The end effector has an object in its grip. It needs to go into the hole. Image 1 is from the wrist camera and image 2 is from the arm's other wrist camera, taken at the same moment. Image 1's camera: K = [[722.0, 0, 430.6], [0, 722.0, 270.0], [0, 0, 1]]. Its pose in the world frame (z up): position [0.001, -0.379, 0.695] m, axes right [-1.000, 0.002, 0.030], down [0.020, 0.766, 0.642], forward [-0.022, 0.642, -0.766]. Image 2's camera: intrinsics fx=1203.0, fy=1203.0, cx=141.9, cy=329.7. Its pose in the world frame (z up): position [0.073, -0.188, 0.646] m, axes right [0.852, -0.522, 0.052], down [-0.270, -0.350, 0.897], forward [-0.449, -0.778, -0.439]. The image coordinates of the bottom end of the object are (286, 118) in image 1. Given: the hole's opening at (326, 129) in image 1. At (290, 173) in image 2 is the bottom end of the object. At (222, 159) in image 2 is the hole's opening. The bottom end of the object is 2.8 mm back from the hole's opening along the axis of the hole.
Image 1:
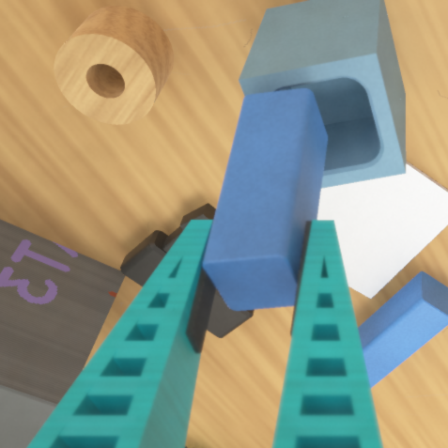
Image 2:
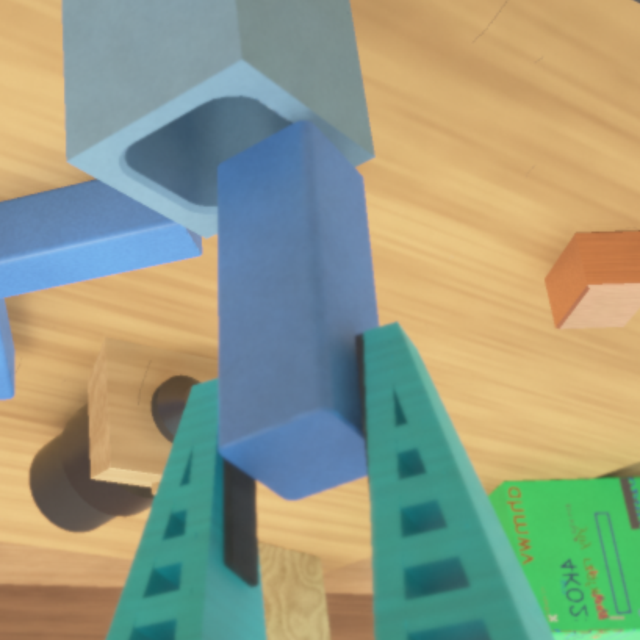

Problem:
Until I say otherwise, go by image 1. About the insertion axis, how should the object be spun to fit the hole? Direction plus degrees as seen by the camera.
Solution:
CCW 2°

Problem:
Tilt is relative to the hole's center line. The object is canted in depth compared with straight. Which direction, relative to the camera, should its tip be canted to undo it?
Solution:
Away from the camera

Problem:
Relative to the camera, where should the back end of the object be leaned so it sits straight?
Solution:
Toward the camera

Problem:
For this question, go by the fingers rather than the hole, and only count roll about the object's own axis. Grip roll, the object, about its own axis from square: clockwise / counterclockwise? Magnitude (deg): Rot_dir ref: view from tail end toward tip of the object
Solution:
8° counterclockwise

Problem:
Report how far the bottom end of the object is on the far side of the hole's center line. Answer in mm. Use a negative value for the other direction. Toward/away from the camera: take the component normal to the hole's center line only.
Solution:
-1.8

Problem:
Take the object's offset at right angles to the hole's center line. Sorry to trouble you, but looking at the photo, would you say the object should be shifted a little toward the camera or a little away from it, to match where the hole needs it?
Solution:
away

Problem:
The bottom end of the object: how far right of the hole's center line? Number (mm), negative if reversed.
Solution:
-8.2

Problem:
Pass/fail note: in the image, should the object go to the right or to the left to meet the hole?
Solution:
To the right
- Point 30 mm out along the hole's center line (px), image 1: (312, 212)
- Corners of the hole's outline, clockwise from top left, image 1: (263, 94), (361, 75), (384, 161), (294, 178)
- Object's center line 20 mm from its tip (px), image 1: (273, 189)
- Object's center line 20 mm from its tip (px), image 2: (297, 296)
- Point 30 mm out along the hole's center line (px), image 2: (243, 374)
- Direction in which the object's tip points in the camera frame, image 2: [0.03, -0.79, 0.61]
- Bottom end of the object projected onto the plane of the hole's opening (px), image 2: (288, 155)
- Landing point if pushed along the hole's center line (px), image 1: (288, 111)

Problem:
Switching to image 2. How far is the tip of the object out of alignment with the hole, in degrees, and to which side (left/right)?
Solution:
3 degrees, right

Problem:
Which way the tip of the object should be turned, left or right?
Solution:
It should be turned to the left.
